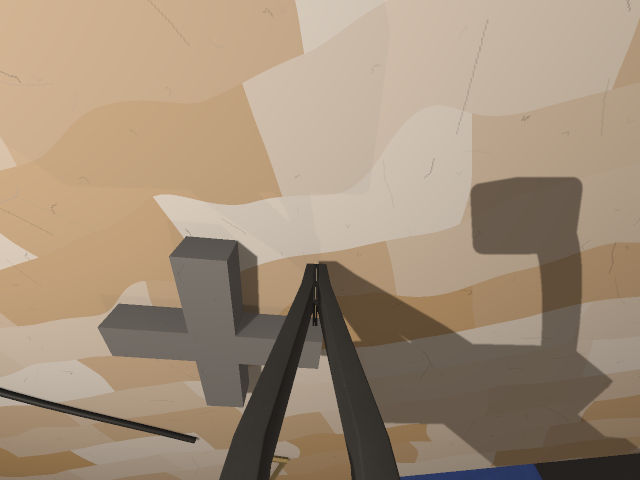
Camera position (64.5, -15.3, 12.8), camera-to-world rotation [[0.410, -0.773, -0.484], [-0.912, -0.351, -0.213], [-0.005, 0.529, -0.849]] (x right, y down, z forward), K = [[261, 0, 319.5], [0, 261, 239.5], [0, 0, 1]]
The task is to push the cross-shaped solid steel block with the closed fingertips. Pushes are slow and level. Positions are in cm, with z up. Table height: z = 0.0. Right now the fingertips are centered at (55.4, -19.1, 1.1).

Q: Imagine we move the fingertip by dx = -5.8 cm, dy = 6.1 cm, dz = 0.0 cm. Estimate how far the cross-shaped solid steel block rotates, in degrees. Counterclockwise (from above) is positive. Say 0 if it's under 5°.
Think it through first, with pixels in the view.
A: The push goes from (316, 277) to (193, 310).
In the view, it goes mostly left.
The center of mass is at (219, 336).
The push's line passes above the center of mass.
Pushing left, above the center of mass, turns it counterclockwise.
Answer: 24

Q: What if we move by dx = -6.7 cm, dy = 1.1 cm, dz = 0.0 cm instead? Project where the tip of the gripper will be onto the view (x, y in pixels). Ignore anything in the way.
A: (263, 339)

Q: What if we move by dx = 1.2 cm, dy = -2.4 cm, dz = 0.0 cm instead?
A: (363, 275)
